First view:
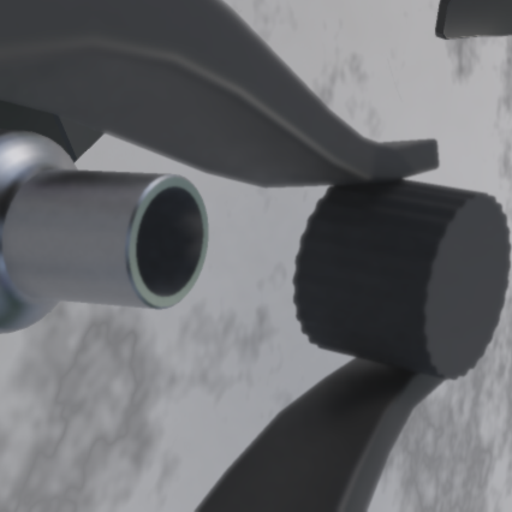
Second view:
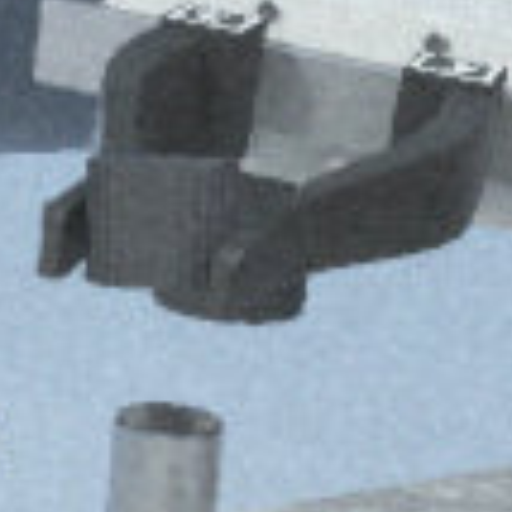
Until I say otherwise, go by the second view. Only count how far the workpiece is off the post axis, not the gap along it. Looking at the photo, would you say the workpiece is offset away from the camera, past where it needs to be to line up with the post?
No
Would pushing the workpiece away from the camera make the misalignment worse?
No
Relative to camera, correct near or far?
Far
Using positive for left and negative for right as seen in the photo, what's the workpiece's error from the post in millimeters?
+3.1 mm
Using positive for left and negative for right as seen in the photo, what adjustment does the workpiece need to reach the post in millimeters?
-3.1 mm
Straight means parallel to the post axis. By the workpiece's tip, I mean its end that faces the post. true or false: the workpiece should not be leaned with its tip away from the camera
false
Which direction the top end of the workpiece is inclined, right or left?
It is inclined to the left.
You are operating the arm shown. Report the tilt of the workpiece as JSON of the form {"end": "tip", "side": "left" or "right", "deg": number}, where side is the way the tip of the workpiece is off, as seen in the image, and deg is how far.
{"end": "tip", "side": "right", "deg": 3.7}
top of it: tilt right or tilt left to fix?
right
